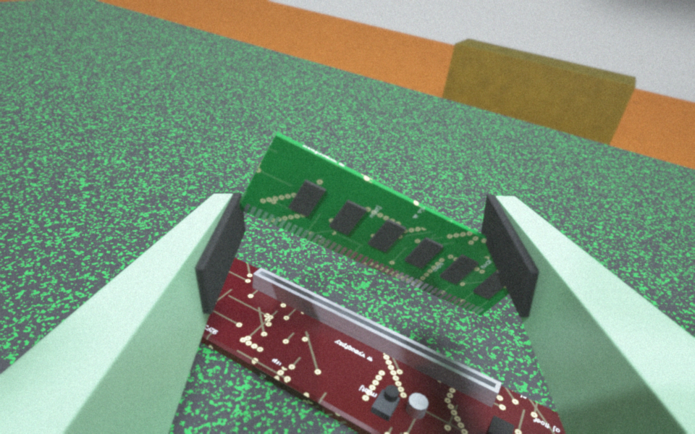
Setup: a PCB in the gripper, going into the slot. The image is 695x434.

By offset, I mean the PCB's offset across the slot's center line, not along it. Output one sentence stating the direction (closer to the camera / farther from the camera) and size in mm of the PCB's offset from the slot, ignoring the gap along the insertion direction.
The PCB is 1.3 mm farther from the camera.

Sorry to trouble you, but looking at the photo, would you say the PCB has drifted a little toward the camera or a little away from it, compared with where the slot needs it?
away

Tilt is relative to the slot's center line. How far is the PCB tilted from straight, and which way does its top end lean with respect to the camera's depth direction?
8 degrees, top end toward the camera

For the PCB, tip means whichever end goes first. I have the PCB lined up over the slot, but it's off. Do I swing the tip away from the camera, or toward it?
Toward the camera.

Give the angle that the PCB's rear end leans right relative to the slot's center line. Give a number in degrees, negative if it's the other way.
+23

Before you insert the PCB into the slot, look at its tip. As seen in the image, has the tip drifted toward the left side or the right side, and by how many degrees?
The left side, 23 degrees

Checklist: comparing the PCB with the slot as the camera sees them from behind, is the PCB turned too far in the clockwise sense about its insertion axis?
No

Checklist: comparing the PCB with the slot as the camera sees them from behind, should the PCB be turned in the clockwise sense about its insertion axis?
Yes
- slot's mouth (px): (366, 323)
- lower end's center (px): (368, 265)
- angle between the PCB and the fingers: 77°
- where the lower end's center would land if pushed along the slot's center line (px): (357, 319)
